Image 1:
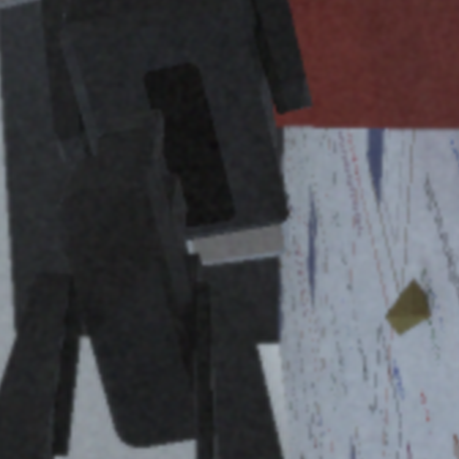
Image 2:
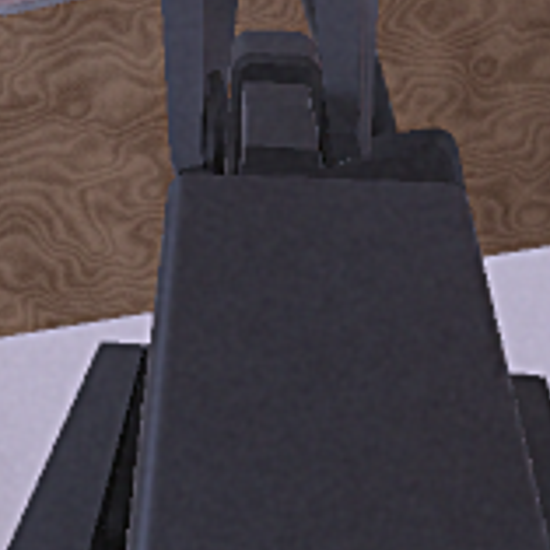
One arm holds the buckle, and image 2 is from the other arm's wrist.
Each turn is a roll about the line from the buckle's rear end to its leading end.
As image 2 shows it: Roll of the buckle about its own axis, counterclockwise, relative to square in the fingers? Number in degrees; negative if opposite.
-17
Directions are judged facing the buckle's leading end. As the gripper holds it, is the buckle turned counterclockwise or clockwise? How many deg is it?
17° clockwise
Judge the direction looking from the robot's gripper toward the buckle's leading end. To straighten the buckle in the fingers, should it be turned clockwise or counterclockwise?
Clockwise
